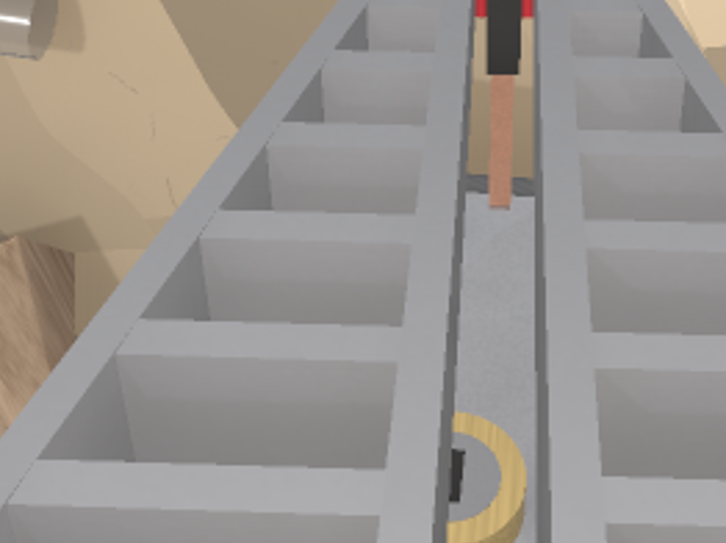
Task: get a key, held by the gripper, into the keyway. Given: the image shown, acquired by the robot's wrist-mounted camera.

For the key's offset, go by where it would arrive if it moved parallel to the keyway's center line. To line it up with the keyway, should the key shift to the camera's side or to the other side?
the camera's side
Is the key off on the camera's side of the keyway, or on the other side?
the other side
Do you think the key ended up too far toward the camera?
No
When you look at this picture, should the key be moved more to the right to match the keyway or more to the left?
left
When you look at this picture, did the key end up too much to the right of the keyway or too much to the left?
right
